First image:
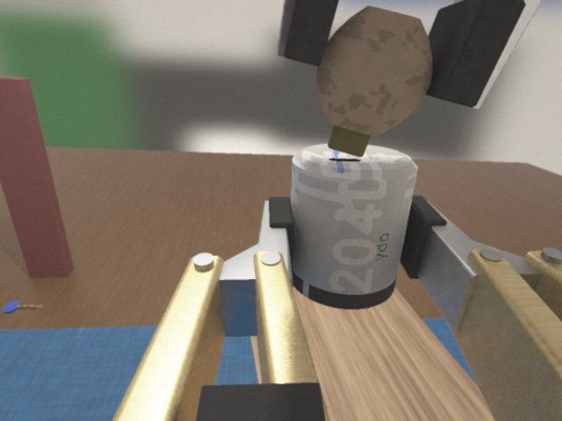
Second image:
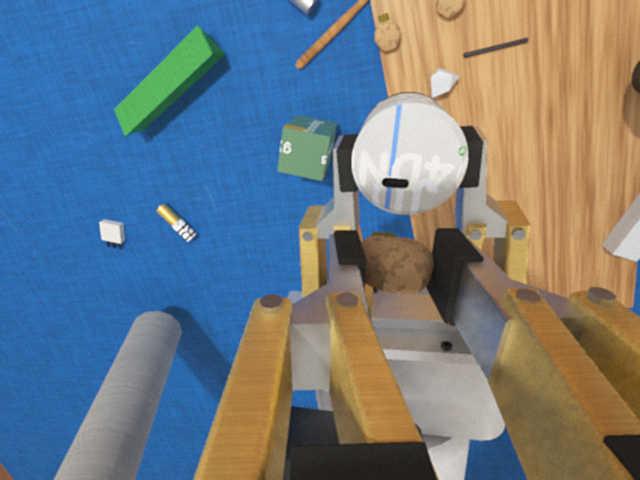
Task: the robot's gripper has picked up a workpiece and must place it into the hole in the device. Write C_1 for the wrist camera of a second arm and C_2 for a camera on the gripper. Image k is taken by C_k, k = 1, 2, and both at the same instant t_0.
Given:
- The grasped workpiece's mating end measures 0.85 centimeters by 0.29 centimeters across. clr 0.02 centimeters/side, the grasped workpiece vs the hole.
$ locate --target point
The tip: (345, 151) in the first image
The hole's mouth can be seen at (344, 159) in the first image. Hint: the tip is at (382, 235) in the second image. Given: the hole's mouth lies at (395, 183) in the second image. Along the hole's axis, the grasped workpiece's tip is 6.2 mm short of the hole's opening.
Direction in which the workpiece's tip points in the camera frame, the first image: [-0.23, 0.86, 0.45]
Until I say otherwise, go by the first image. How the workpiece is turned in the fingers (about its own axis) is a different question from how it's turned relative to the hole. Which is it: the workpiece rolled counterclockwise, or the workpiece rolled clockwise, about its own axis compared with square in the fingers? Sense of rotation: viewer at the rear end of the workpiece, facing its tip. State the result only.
Clockwise
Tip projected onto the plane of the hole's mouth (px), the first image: (342, 177)
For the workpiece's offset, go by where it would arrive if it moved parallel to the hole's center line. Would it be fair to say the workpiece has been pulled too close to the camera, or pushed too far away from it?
pulled
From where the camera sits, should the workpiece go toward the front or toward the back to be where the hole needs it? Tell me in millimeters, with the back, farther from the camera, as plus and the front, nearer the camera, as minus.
+16.9 mm
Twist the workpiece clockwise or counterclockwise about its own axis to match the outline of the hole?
Counterclockwise
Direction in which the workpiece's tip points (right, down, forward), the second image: [-0.03, -0.48, 0.87]
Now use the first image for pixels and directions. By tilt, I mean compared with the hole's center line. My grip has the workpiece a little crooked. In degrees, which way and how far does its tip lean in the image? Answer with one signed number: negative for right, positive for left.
13°
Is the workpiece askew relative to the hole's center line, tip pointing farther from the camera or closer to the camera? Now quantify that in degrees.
1 degree farther
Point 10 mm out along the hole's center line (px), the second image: (395, 192)
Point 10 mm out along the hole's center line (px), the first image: (348, 123)
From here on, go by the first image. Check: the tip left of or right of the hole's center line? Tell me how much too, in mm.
0.1 mm left
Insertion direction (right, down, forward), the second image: [0.19, -0.43, 0.88]
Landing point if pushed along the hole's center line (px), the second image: (383, 228)
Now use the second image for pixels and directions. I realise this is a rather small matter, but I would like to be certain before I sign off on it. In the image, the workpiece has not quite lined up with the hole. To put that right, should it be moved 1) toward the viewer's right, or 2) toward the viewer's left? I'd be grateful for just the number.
1
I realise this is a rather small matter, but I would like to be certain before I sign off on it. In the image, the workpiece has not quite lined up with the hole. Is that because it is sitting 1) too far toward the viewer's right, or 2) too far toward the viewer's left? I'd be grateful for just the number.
2
